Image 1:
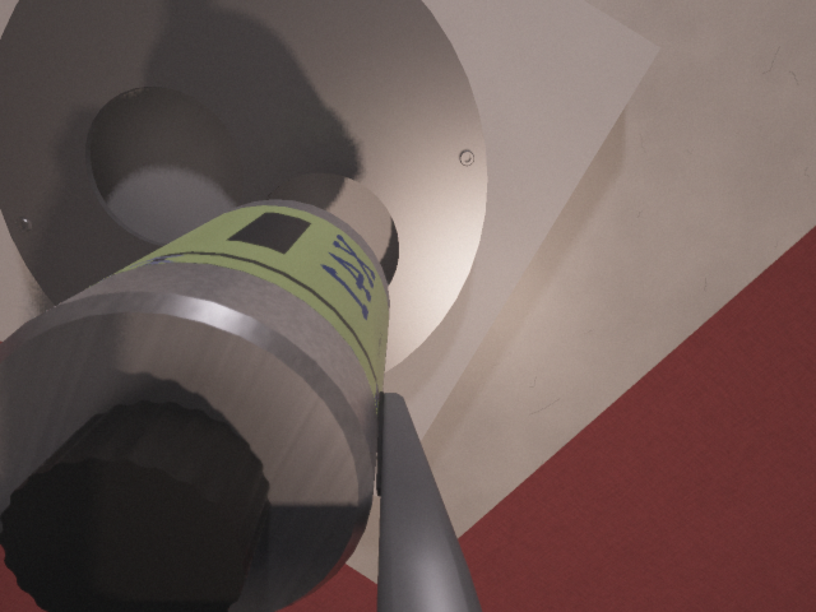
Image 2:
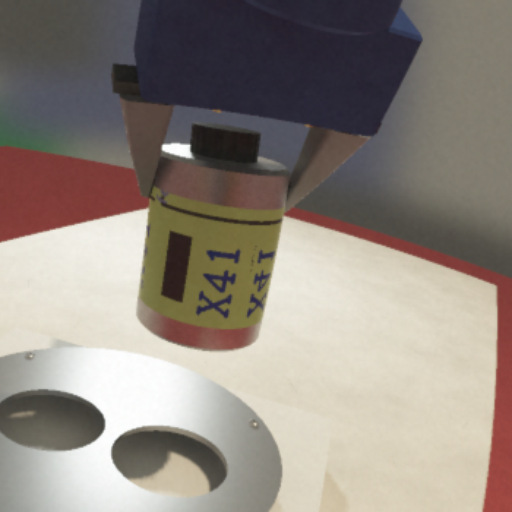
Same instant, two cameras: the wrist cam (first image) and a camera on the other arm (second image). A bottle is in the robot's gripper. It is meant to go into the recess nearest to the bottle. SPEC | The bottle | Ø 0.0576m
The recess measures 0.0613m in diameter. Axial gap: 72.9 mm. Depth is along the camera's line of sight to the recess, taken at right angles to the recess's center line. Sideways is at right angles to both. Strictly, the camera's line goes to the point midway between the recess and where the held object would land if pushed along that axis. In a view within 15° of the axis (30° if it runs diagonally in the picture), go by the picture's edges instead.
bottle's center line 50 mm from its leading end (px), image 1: (229, 393)

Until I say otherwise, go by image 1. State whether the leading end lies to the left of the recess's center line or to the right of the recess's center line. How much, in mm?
right, 1 mm
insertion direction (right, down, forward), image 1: [0.00, -0.34, 0.94]
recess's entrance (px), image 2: (169, 458)
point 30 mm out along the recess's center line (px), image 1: (312, 268)
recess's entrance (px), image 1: (325, 249)
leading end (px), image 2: (197, 324)
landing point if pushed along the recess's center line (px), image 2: (169, 455)
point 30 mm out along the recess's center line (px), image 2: (181, 408)
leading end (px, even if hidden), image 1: (287, 302)
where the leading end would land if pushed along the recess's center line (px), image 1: (326, 243)

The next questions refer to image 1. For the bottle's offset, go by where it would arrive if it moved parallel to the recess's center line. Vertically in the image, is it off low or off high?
High

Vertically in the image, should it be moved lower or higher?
Lower
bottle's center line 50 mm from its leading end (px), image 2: (215, 217)
